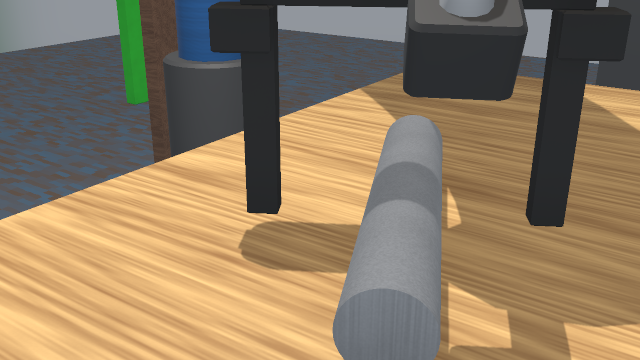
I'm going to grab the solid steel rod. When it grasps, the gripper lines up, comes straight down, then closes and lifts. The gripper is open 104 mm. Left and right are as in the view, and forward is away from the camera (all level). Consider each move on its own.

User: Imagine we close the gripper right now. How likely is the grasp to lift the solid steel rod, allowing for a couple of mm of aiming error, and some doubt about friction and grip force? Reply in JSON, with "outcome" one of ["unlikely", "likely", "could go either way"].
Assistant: {"outcome": "likely"}

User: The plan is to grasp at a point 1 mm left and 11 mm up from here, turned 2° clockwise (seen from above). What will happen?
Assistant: It slips out of the fingers as they lift.

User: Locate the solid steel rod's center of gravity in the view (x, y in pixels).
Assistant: (403, 209)

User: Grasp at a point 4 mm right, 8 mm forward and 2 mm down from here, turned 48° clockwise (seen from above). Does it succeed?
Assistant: No.

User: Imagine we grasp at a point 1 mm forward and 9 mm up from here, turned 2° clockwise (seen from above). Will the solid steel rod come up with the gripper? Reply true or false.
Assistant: false

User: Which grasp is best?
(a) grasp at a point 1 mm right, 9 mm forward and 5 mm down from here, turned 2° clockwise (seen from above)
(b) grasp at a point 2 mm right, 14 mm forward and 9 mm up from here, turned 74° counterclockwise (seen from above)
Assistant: (a)

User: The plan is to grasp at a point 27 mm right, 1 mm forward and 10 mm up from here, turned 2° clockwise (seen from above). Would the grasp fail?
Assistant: Yes

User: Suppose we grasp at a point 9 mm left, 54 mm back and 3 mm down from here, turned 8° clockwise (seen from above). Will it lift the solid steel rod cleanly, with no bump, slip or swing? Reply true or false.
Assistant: false

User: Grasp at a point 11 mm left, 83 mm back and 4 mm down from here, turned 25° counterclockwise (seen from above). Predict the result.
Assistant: It swings in the fingers, since they grip too far from its center of mass.
